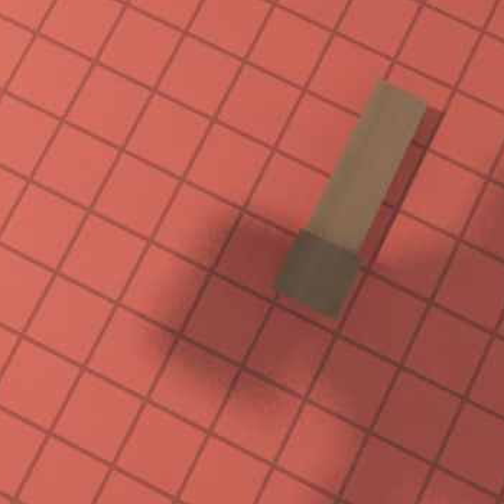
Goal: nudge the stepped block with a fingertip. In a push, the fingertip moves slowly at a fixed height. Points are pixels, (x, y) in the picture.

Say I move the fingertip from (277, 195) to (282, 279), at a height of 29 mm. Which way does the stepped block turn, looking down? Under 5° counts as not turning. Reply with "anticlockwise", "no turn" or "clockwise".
anticlockwise

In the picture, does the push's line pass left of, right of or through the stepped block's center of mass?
Left of it

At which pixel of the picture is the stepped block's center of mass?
(338, 226)

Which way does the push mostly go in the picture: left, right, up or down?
down
